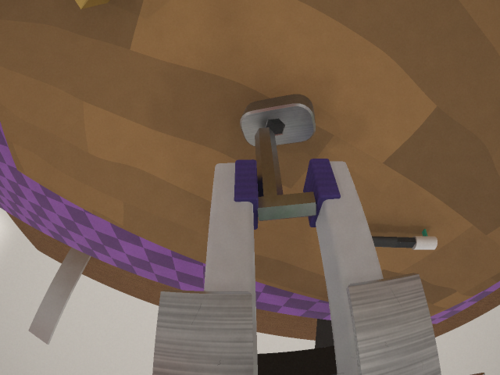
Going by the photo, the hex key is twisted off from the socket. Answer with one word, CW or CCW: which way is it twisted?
CW
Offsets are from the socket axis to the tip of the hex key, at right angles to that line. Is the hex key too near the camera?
No
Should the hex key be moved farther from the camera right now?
No
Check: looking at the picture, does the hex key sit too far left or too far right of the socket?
Too far left
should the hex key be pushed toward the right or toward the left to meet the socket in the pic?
toward the right
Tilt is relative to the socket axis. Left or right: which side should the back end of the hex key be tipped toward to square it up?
Left
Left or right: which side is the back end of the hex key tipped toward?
Right
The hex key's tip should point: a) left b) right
b
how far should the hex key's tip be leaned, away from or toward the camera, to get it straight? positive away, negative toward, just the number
+3°
